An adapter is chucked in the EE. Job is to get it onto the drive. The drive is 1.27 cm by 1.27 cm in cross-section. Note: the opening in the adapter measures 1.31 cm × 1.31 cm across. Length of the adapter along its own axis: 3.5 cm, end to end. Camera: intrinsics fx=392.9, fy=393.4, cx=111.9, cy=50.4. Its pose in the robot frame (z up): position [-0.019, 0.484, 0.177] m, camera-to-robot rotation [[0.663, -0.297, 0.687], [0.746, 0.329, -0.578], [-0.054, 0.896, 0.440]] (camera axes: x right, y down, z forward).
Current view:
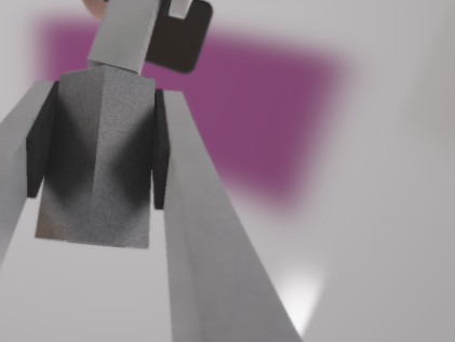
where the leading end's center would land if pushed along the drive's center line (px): (112,76)

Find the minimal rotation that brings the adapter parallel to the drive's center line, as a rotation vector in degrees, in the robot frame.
[5, -4, 9]

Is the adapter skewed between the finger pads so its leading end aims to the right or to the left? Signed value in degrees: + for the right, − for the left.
0

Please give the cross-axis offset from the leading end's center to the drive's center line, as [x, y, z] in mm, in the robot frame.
[0.0, 0.0, 0.0]
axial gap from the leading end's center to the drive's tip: 3 mm

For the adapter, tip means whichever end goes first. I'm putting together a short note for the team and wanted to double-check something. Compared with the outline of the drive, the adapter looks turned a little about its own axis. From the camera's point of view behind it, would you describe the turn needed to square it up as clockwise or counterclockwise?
Clockwise
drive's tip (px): (112,76)

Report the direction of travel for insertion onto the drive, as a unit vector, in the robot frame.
[0.74, -0.33, -0.58]
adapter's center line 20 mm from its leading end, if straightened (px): (84,165)

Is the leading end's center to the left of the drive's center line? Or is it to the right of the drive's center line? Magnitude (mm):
0 mm

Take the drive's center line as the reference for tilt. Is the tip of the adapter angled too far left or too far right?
Too far left

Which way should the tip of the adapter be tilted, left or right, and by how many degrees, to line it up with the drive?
Right, 11 degrees
